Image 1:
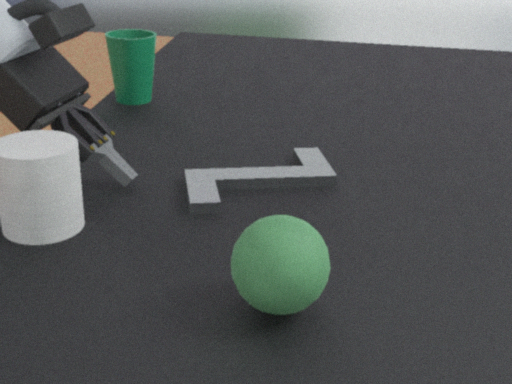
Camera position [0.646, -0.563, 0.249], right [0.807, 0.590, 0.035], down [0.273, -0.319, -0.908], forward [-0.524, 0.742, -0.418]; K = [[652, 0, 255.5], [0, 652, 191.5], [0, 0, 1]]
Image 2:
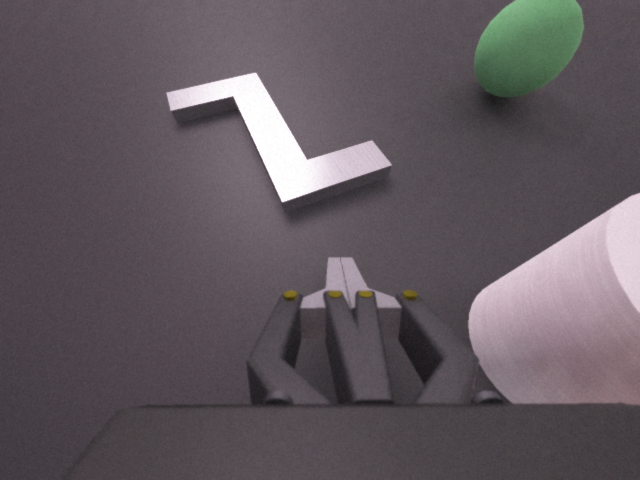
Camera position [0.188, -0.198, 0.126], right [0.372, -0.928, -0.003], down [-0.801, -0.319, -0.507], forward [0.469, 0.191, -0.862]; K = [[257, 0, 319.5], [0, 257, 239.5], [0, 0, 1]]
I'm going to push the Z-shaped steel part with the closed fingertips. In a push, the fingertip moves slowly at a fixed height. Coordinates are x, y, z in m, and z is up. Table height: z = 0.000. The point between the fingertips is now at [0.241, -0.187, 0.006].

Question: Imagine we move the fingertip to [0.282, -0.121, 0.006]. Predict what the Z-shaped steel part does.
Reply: It slides, and turns clockwise by about 10° (seen from above).

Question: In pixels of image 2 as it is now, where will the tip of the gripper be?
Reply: [262, 177]

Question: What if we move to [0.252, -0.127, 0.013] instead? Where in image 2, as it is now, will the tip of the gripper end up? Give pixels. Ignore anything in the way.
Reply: [245, 209]

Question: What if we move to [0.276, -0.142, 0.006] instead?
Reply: [289, 194]
